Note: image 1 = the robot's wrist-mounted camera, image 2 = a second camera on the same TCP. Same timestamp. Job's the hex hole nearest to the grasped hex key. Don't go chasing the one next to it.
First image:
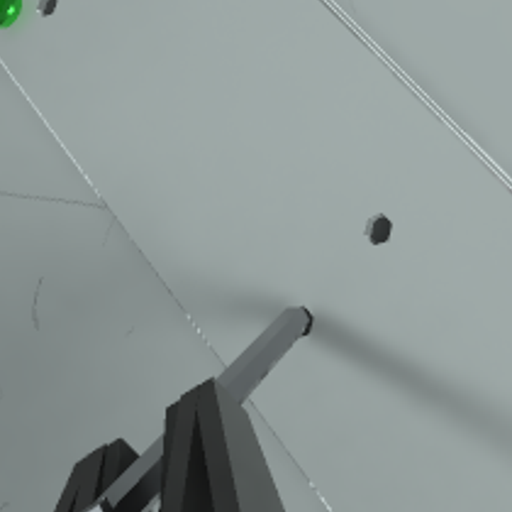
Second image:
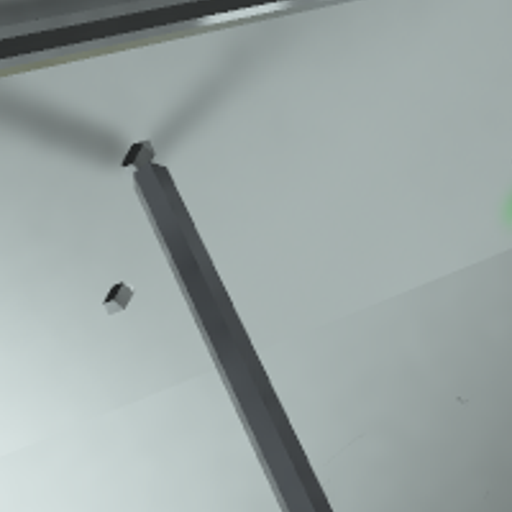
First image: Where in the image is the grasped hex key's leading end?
(295,319)
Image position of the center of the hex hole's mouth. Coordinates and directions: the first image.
(299,322)
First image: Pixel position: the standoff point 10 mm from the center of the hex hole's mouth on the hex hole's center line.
(254,312)
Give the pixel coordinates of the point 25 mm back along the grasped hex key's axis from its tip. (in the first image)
(246,372)
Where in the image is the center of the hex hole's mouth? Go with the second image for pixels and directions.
(138,159)
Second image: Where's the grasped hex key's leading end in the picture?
(150,177)
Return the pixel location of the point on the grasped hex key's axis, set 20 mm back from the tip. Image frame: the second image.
(221,328)
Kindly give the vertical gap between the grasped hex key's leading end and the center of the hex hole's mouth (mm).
2.0
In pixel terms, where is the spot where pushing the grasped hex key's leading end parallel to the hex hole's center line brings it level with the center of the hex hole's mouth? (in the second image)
(134,164)
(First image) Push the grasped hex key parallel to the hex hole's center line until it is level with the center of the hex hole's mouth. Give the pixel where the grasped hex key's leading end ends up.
(304,321)
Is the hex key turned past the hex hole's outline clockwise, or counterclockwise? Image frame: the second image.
clockwise
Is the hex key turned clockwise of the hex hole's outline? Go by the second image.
Yes.
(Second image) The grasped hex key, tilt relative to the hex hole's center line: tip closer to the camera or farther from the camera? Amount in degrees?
19.4° farther
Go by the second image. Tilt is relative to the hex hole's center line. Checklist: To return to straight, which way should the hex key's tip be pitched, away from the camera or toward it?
The tip should be pitched 19.4° toward the camera.
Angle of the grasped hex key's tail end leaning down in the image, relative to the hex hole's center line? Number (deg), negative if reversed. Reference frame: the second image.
16.6
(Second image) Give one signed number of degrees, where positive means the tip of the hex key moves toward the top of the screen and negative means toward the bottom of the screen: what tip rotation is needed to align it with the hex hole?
-16.6
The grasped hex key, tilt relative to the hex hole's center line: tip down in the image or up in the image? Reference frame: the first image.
Up
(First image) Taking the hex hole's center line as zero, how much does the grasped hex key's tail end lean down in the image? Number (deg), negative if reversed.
13.1
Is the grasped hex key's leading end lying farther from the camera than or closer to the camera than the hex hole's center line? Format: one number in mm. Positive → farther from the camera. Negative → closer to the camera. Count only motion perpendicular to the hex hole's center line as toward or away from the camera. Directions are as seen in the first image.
-0.6
